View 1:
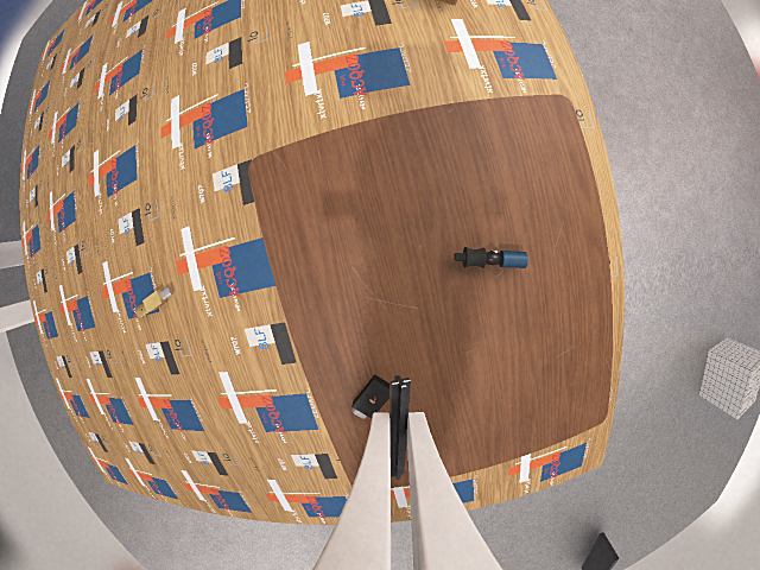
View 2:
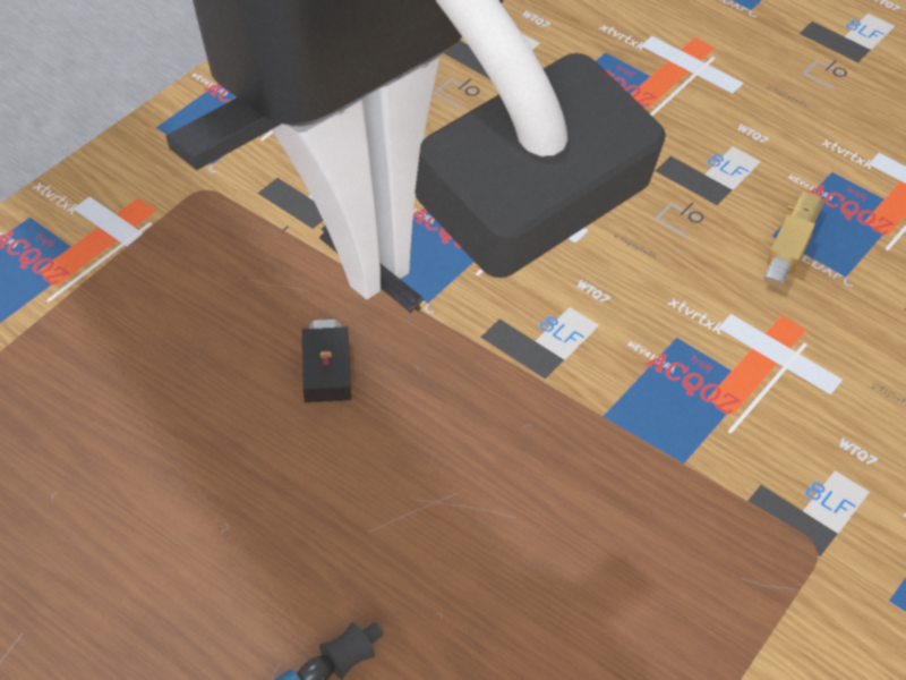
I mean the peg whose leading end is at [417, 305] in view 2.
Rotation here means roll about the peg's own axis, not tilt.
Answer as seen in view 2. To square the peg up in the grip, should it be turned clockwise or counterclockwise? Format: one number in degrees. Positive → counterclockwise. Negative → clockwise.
-19
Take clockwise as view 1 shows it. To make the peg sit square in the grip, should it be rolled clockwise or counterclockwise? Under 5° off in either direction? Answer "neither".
Clockwise
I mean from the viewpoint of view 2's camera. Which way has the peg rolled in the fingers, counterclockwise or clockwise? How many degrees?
Counterclockwise, 19°
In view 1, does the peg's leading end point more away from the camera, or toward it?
Toward
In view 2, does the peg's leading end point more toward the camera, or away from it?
Toward
